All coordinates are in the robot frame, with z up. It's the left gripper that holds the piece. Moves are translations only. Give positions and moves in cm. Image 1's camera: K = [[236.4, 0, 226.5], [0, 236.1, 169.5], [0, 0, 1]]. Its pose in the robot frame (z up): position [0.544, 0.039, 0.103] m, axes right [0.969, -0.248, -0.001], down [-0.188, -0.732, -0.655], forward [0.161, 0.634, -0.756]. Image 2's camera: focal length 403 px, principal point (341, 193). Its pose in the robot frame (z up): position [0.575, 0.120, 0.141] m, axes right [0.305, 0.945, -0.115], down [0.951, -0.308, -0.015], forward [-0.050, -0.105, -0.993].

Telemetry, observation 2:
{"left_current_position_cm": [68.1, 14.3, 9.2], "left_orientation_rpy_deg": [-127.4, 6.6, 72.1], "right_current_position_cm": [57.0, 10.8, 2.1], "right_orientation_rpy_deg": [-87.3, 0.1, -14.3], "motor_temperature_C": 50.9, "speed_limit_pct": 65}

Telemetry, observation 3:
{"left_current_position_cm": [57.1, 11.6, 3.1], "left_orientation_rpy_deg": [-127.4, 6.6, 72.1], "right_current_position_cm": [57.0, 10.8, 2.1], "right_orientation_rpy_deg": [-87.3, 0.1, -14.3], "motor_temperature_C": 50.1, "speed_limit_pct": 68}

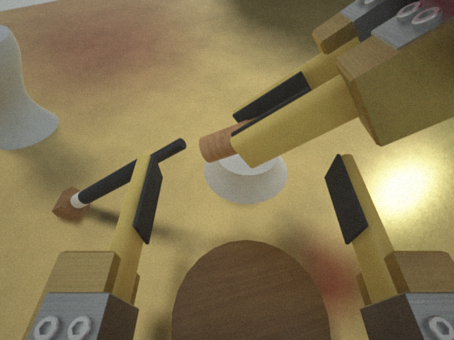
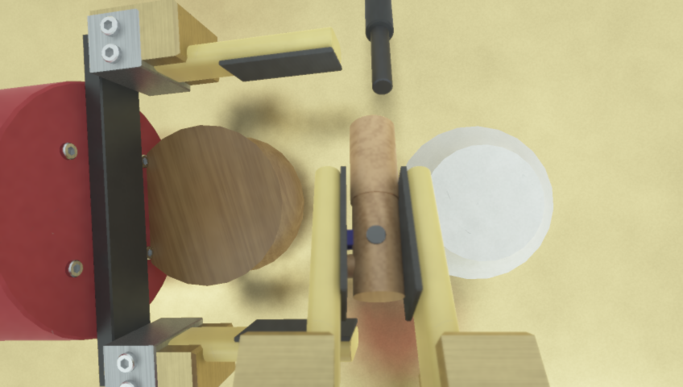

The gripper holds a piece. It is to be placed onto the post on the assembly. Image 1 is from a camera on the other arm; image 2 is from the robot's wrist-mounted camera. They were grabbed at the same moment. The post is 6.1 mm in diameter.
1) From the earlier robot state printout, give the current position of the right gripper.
[57.0, 10.8, 2.1]
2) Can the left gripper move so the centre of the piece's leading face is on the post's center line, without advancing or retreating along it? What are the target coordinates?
[56.8, 12.1, 3.7]
